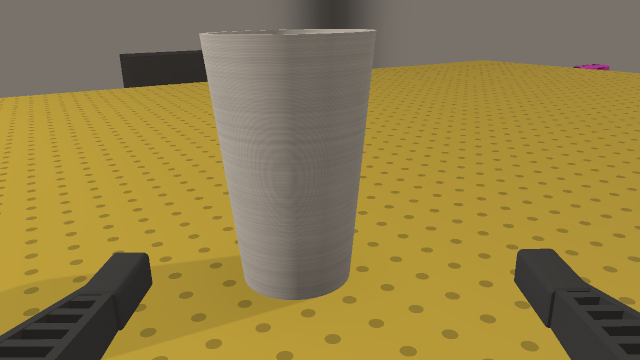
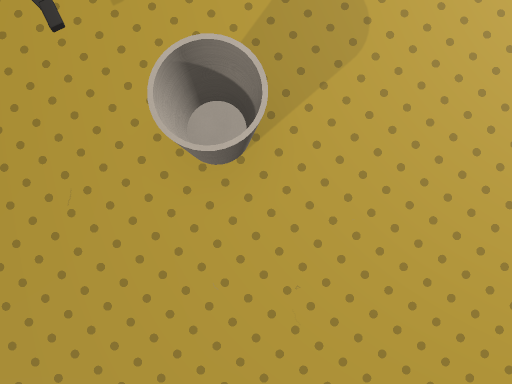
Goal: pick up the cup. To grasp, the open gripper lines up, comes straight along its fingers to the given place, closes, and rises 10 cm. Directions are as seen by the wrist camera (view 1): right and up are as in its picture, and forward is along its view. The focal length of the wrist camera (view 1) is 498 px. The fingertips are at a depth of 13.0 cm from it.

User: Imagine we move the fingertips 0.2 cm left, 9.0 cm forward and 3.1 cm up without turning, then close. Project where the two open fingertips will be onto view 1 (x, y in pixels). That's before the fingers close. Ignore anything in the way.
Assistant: [215, 163] and [430, 160]

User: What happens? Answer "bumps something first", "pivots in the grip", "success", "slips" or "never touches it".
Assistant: success
